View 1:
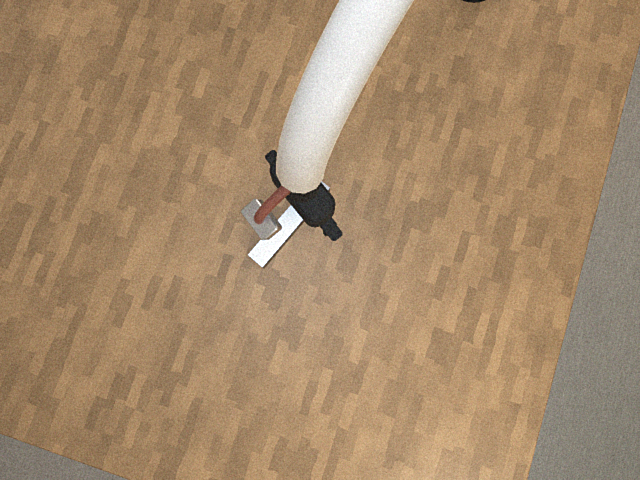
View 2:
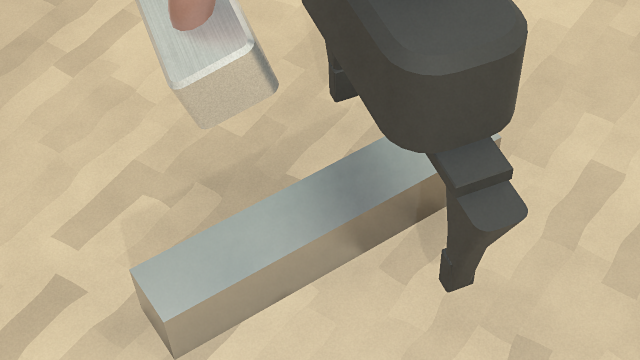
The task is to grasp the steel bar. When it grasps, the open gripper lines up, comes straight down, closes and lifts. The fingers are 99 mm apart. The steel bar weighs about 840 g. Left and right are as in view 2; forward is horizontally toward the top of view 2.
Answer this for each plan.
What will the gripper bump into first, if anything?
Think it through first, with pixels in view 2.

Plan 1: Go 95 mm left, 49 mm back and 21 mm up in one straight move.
Path of the gripper's tip: (395, 179) to (135, 251)
Height above the table: 14 mm to 36 mm
Nothing is in the way.
Answer: Nothing
